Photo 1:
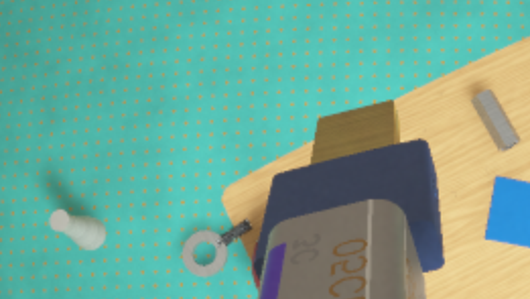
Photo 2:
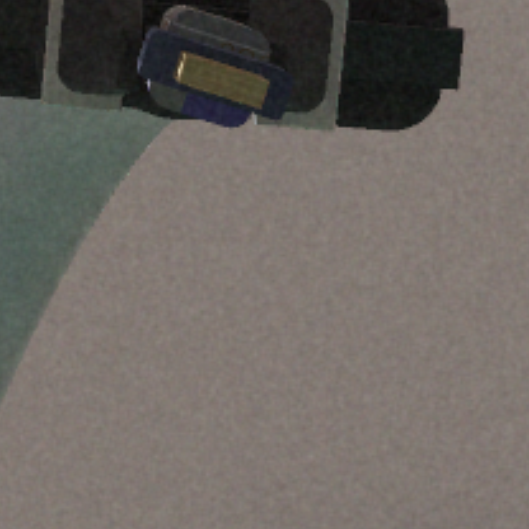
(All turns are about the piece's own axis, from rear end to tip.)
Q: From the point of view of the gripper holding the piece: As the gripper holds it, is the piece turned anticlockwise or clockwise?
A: Anticlockwise
